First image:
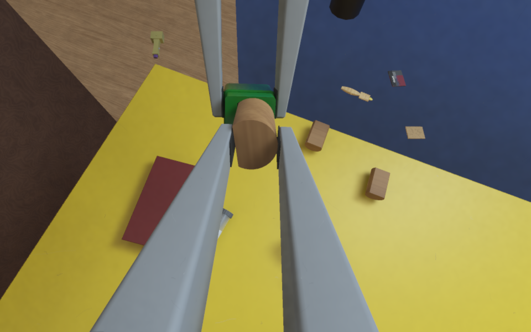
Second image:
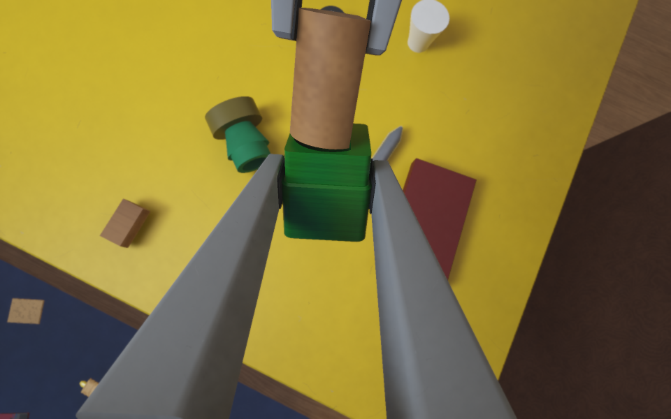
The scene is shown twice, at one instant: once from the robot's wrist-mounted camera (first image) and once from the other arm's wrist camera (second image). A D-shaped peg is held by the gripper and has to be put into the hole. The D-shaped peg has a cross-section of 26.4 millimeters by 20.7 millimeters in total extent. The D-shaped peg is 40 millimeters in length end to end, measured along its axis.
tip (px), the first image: [252, 119]
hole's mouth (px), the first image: [250, 121]
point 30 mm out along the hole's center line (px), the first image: [253, 137]
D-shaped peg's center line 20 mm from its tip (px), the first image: [252, 131]
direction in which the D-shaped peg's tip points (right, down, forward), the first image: [-0.02, -0.48, 0.88]
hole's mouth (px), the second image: [329, 136]
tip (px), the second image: [325, 135]
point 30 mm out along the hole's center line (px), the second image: [333, 51]
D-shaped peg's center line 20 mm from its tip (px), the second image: [332, 79]
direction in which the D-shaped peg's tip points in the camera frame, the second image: [-0.14, 0.84, 0.53]
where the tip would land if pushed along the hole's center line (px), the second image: [325, 137]
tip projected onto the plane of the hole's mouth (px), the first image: [252, 118]
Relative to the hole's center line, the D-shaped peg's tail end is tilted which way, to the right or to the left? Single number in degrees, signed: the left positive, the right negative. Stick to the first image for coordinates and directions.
6
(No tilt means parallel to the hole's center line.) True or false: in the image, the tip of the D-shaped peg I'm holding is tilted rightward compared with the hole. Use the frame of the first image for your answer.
True
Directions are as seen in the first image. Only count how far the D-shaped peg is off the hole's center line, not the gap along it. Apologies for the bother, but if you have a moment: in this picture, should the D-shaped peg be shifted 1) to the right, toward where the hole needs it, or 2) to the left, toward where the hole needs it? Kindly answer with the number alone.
2
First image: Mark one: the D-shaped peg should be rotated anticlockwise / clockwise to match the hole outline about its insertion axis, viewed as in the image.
clockwise
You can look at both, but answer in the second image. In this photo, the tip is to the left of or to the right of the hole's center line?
left
